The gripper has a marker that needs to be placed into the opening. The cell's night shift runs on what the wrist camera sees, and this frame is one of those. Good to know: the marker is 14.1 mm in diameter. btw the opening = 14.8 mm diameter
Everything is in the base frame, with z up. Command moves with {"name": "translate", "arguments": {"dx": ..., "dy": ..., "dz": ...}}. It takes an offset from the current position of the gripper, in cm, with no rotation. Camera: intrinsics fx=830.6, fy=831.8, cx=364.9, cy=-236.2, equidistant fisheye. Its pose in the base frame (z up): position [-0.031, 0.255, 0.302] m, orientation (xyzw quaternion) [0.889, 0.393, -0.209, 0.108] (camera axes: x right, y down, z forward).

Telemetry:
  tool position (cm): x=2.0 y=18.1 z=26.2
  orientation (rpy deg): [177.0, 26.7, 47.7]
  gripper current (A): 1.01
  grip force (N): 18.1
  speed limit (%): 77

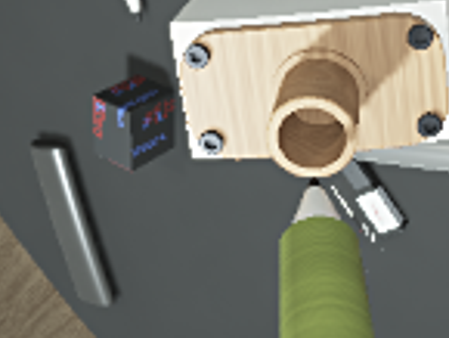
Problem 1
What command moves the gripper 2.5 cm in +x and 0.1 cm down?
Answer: {"name": "translate", "arguments": {"dx": 2.5, "dy": 0.0, "dz": -0.1}}
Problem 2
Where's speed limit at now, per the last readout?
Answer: 77%
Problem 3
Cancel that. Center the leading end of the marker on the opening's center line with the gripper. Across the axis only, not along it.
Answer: {"name": "translate", "arguments": {"dx": -0.5, "dy": 0.3, "dz": 0.0}}
